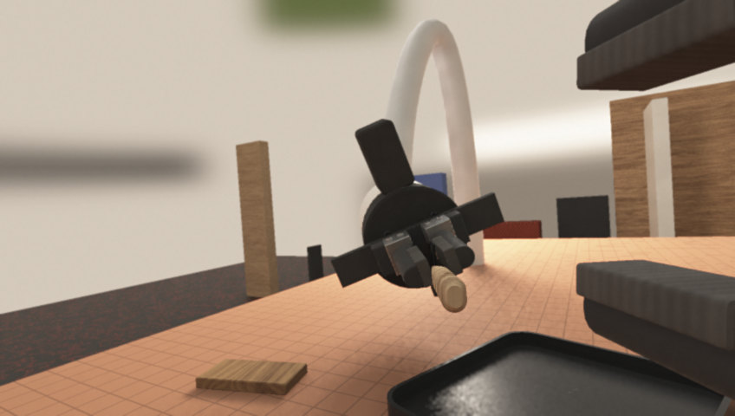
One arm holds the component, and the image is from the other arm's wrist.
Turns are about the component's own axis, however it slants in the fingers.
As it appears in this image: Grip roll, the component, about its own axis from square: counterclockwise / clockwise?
clockwise
